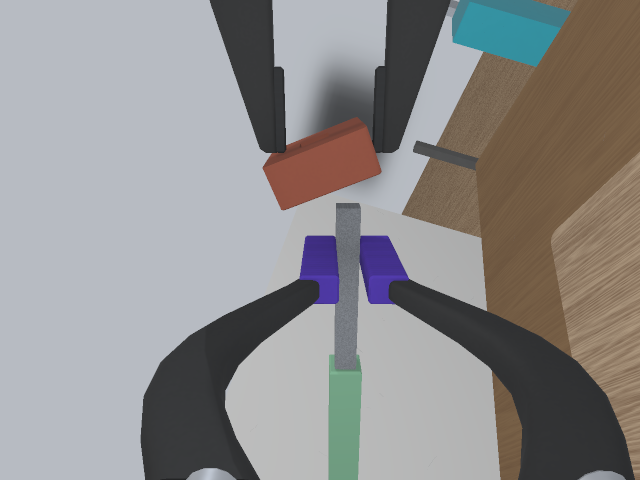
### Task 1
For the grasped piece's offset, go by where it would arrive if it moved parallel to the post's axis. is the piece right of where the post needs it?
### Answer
no
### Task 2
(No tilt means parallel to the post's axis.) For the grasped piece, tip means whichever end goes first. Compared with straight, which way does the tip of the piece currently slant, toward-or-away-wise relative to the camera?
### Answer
Away from the camera
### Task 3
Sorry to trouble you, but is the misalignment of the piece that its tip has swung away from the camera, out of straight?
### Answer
Yes
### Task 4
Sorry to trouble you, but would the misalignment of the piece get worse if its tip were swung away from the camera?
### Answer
Yes
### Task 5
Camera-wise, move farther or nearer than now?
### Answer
Farther
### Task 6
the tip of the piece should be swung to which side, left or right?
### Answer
left
